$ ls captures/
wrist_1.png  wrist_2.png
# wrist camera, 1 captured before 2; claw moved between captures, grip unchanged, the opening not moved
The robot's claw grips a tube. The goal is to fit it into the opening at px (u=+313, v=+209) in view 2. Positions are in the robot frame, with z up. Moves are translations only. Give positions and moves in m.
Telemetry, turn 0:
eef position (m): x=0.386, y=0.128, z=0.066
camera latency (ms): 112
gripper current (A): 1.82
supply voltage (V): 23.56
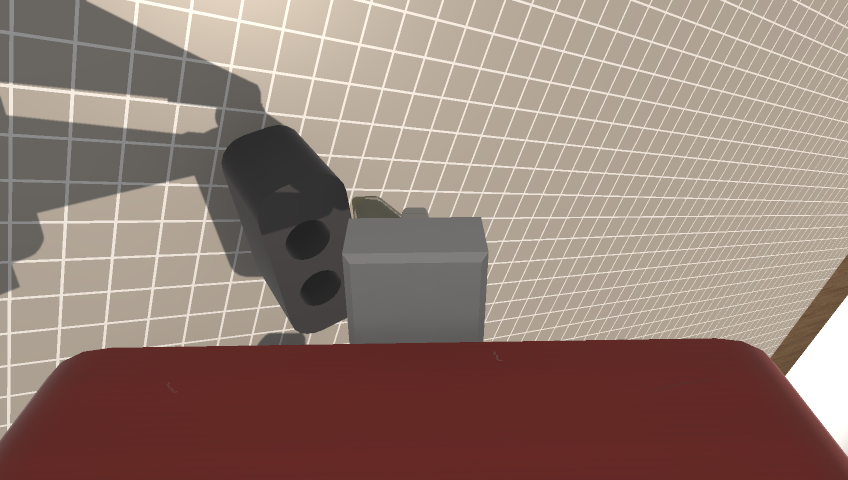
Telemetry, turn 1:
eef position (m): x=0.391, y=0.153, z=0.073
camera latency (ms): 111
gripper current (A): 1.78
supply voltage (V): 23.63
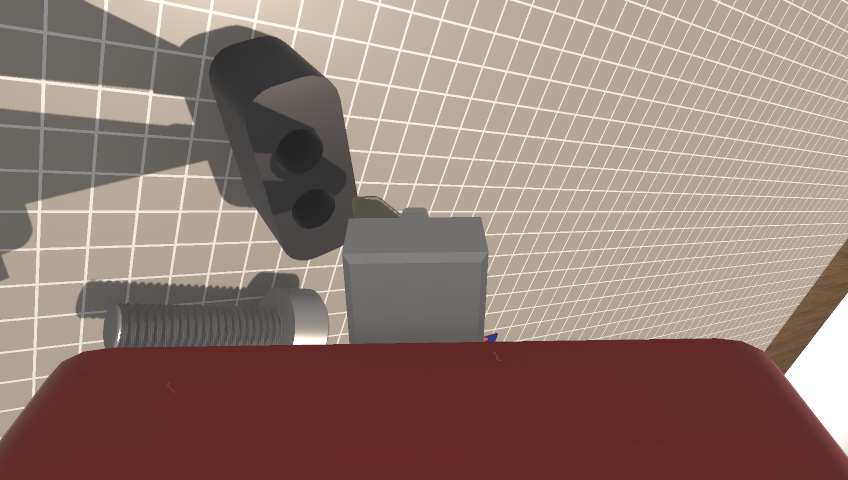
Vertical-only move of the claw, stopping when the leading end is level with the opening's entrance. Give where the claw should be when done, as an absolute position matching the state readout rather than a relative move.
x=0.391, y=0.153, z=0.066

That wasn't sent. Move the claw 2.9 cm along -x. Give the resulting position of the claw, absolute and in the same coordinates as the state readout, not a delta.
x=0.362, y=0.153, z=0.073

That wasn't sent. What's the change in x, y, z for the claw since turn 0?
x=0.005, y=0.025, z=0.007
